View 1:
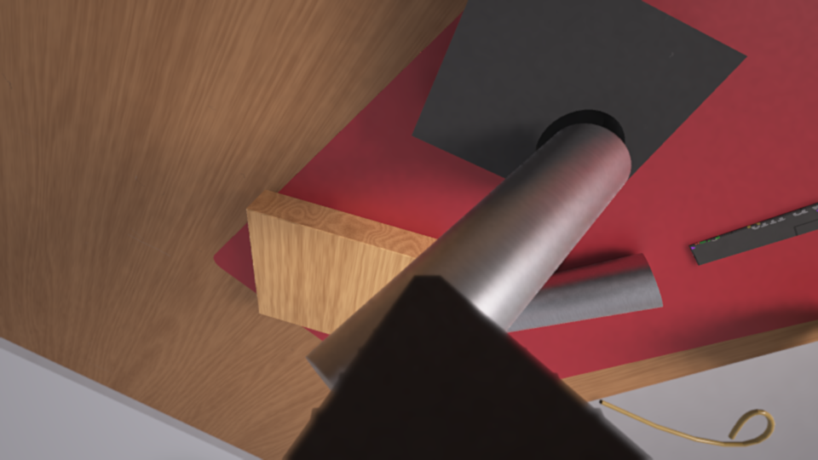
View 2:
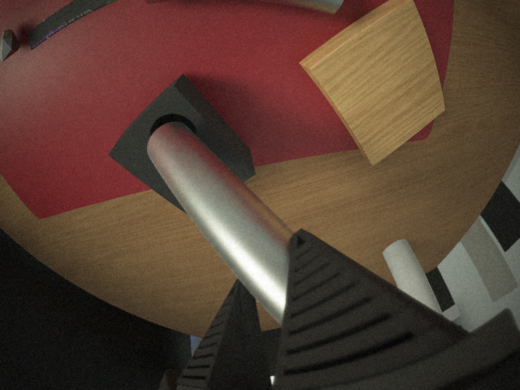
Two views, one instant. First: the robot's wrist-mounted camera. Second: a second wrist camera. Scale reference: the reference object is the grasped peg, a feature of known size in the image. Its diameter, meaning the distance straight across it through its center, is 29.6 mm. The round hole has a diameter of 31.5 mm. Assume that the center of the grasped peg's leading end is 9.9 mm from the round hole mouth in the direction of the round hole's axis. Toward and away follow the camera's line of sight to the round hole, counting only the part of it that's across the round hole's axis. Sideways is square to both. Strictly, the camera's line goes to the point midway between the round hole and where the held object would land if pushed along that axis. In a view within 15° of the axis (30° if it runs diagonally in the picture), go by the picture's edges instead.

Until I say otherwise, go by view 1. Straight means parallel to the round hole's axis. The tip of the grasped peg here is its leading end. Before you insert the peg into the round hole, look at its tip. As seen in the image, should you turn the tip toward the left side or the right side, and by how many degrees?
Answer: The left side, 33 degrees
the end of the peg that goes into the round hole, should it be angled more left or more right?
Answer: left
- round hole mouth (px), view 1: (578, 150)
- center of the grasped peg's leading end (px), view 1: (585, 162)
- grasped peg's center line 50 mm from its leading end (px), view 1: (508, 243)
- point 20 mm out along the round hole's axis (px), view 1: (589, 175)
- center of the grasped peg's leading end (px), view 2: (169, 143)
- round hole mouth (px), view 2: (173, 136)
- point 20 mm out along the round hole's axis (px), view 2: (167, 153)
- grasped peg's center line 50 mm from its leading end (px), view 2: (215, 198)
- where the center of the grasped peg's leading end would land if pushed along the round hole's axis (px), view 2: (172, 135)
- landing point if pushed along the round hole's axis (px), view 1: (580, 150)
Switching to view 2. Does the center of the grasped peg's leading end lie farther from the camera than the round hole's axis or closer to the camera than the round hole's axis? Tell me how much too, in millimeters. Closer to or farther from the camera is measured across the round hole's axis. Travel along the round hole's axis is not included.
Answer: 0 mm
